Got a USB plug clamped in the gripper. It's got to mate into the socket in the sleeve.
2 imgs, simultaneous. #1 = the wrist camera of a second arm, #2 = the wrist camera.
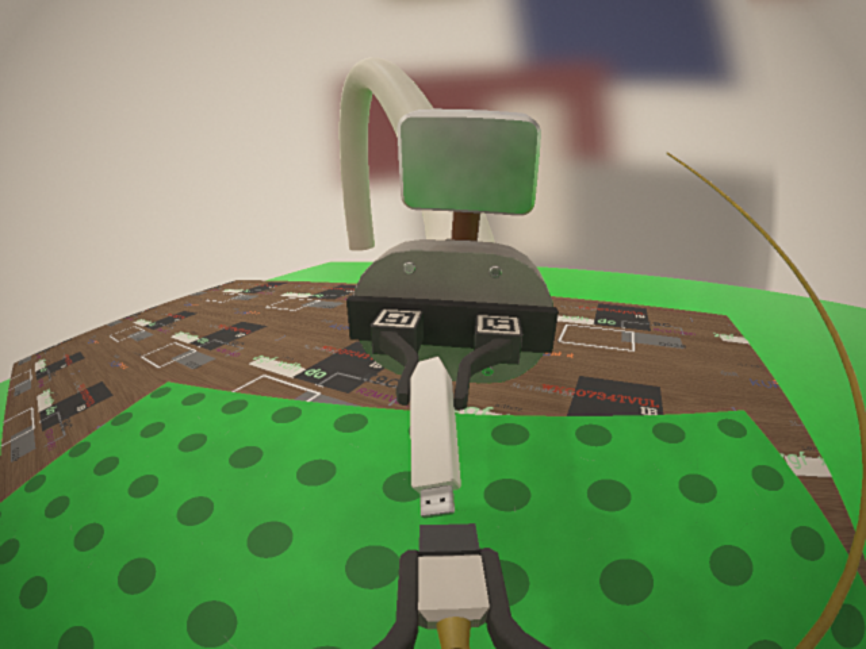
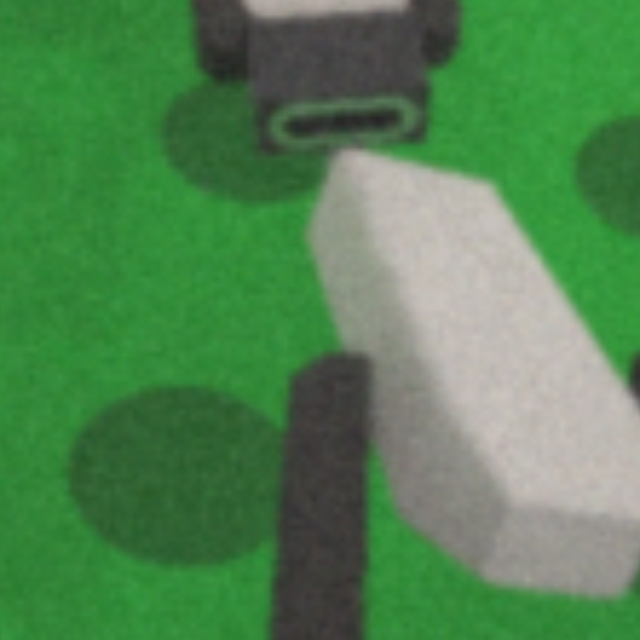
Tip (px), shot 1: (437, 515)
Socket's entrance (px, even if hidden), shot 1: (446, 534)
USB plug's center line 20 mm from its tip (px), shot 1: (434, 441)
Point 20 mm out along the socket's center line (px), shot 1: (442, 480)
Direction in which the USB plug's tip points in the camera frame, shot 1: [0.02, 0.71, -0.71]
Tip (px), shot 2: (382, 172)
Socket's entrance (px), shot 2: (343, 122)
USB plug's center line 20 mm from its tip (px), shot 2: (440, 296)
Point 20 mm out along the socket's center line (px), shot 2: (385, 356)
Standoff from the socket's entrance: 0.0055 m
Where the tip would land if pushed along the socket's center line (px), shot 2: (370, 113)
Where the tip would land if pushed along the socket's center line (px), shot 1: (438, 532)
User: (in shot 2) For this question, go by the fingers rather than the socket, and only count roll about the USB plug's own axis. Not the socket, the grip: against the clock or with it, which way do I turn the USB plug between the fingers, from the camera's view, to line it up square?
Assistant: against
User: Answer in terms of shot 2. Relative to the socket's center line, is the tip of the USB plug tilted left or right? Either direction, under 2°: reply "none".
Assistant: Left
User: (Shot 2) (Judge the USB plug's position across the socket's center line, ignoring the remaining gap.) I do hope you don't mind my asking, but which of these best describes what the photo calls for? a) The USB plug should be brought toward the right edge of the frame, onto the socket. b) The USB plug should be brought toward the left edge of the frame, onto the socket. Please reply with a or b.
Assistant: b
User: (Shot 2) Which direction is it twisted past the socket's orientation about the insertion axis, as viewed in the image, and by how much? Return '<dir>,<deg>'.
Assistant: clockwise,23
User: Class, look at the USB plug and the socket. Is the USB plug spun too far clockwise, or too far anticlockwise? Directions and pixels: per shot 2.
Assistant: clockwise
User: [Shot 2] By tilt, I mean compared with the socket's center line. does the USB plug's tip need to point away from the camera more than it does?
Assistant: no
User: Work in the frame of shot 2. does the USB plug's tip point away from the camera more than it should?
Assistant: yes
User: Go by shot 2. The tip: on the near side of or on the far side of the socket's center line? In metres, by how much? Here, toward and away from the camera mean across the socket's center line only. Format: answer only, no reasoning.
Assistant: Near side, 0.0005 m
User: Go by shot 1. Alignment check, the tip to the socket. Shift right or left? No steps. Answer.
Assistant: Right
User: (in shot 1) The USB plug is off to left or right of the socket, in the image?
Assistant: Left
